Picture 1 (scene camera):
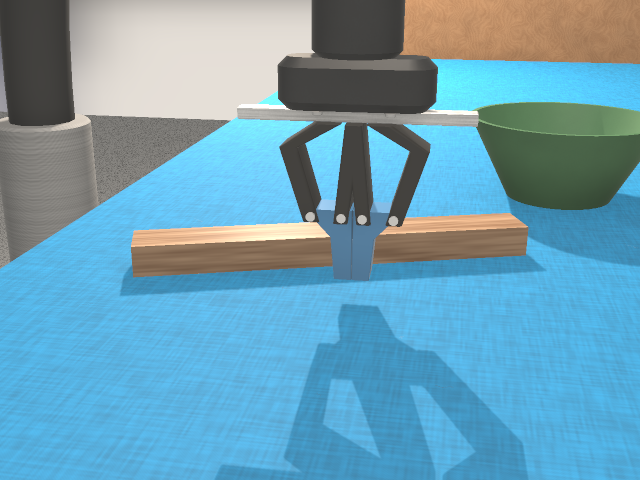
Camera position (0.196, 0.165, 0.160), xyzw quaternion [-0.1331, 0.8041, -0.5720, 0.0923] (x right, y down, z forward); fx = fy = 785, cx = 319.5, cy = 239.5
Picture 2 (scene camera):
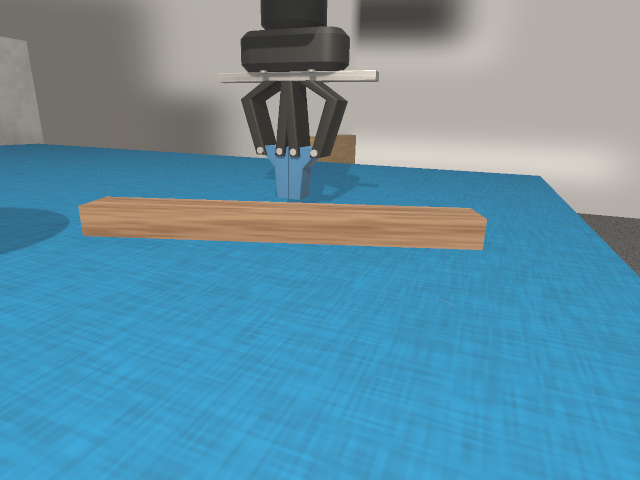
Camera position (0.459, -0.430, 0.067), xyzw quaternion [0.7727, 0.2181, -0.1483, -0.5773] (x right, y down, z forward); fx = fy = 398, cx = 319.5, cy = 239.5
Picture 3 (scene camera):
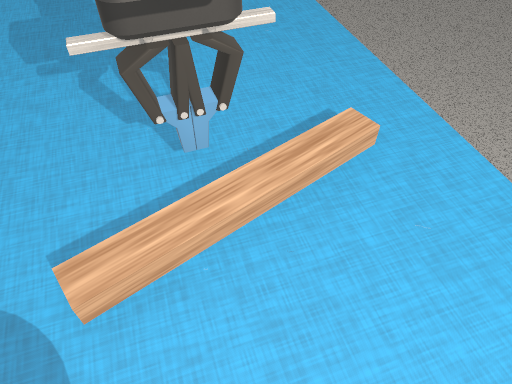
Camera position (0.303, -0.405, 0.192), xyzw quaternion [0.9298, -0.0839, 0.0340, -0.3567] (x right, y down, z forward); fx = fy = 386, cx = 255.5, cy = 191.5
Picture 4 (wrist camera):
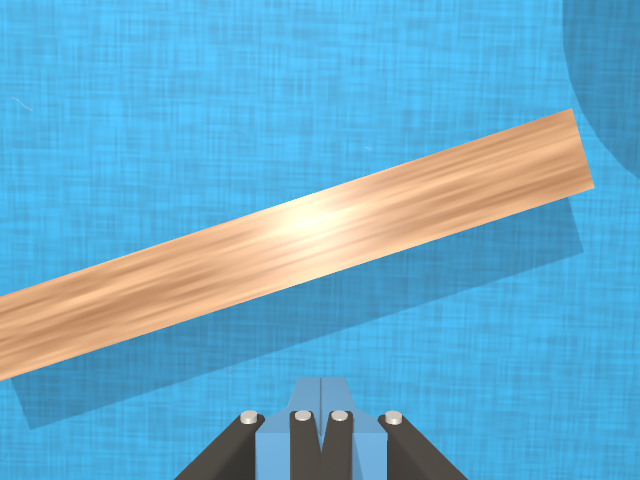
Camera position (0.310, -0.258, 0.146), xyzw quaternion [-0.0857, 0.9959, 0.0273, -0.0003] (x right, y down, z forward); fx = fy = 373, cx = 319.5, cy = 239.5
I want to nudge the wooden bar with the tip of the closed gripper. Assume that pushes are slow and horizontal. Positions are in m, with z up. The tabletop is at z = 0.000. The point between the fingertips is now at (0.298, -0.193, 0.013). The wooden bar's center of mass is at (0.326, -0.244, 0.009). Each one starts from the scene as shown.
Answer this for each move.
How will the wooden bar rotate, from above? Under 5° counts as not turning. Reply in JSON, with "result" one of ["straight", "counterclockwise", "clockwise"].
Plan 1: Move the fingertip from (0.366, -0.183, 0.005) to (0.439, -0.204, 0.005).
{"result": "clockwise"}
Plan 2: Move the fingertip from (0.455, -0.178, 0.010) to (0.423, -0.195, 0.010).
{"result": "straight"}
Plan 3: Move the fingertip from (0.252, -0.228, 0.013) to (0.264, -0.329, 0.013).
{"result": "counterclockwise"}
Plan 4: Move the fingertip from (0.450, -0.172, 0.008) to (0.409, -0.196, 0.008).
{"result": "straight"}
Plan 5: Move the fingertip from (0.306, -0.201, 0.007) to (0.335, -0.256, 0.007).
{"result": "clockwise"}
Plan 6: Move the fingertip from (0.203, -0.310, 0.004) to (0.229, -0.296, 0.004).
{"result": "straight"}
